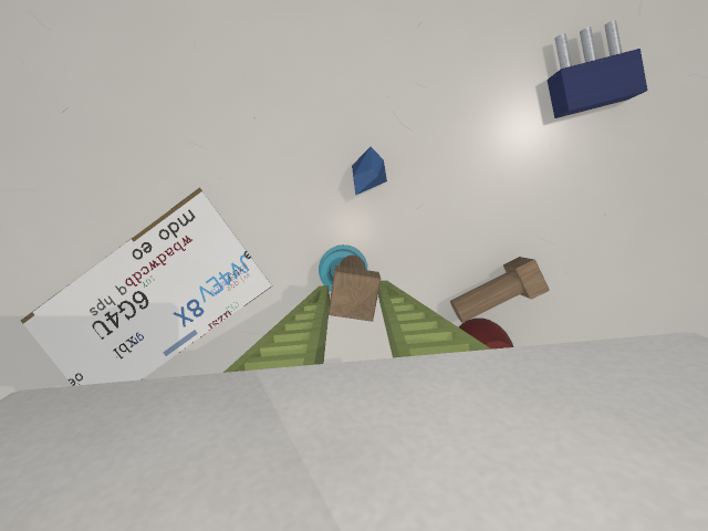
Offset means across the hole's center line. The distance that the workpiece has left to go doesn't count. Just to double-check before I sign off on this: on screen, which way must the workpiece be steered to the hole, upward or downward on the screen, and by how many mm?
Downward, 2.5 mm
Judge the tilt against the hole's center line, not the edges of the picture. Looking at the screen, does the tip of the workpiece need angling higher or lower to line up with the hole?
Lower
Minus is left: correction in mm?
-4.7 mm
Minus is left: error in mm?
4.7 mm
